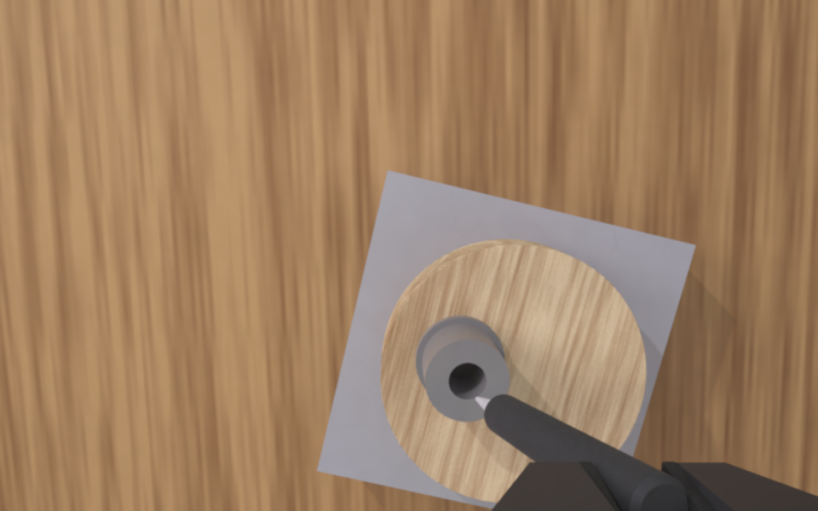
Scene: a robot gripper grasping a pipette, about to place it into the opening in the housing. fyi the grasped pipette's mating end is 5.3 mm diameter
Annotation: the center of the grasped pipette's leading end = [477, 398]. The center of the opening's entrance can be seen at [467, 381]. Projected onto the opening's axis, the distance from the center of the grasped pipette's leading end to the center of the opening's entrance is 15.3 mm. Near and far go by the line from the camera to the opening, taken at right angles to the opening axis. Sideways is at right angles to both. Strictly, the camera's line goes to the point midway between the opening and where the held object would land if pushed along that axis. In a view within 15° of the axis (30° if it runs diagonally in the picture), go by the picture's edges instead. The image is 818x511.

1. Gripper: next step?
Tilt the pipette's back end 13° left and 5° away from the camera, pivoting on its tip. Then push it straight in.
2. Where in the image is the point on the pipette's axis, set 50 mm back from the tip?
[563, 450]
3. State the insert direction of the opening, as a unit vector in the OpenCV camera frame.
[-0.02, -0.12, 0.99]
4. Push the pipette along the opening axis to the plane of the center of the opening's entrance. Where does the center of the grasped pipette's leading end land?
[470, 379]
